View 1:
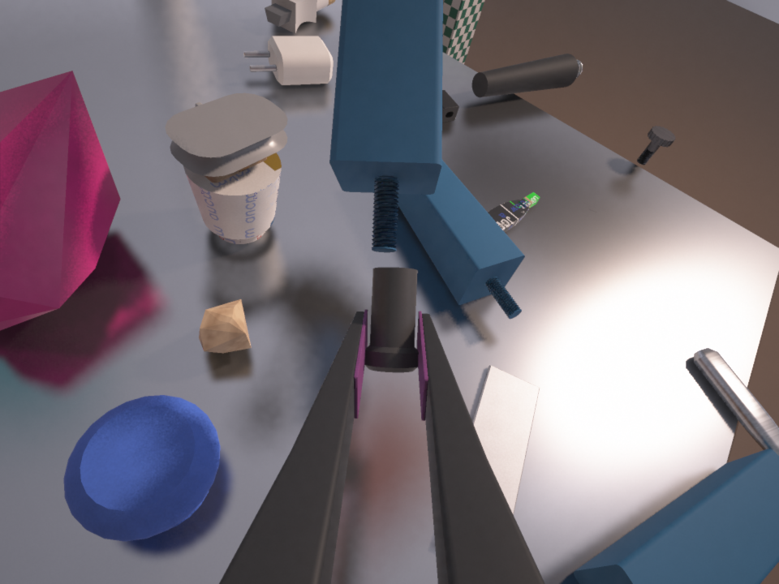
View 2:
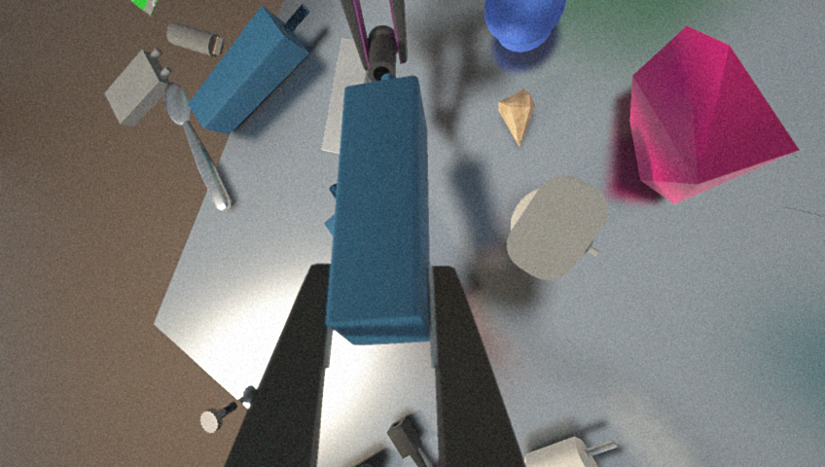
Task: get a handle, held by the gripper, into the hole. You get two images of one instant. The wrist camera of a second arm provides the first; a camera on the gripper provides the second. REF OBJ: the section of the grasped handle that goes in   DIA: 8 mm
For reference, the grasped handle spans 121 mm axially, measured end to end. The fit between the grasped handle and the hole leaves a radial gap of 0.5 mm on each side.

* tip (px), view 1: [383, 250]
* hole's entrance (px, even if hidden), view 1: [395, 269]
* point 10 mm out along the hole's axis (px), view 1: [396, 237]
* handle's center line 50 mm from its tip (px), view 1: [390, 92]
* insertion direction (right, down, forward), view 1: [-0.04, 1.00, -0.05]
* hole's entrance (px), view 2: [382, 74]
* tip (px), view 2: [389, 80]
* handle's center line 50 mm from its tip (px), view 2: [387, 157]
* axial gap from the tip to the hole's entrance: 6 mm
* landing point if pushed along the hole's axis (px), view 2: [389, 73]
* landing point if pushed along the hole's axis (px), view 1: [383, 269]
